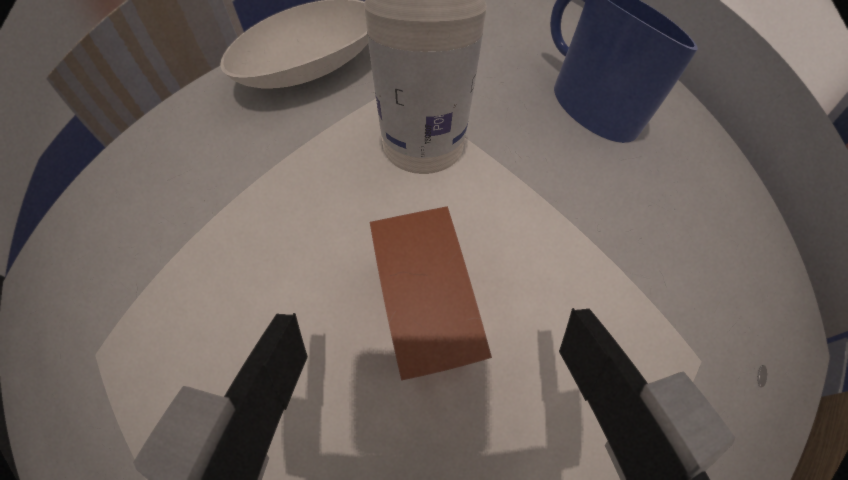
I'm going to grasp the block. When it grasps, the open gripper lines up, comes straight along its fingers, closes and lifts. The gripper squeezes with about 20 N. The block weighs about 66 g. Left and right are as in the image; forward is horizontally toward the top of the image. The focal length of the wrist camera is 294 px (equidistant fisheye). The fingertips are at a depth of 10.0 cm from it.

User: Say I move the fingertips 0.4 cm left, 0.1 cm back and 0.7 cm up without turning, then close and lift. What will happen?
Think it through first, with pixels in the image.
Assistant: Open fingertips: [283, 334] and [563, 331]
Their height above the table: 4.0 cm
Way in: clear.
The fingers overlap it by 1.0 cm from their tips.
Width at the pads: 3.1 cm
Once gripped, the pads press on it about 5° from head-on.
Weight: about 66 g
Center of mass: [425, 299]
The pads can hold that.
Answer: It's held firmly, and lifts cleanly.

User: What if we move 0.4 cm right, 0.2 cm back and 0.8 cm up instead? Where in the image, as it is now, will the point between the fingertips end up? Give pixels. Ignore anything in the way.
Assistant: [449, 345]

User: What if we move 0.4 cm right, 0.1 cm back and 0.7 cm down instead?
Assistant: [446, 343]

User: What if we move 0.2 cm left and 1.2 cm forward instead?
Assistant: [430, 306]

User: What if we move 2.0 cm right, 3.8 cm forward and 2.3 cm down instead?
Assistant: [474, 261]

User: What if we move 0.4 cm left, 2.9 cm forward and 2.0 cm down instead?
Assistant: [425, 277]

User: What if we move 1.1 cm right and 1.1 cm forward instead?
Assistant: [467, 309]

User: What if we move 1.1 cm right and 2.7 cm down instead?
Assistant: [457, 344]

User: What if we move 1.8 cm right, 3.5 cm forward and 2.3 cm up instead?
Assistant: [494, 223]
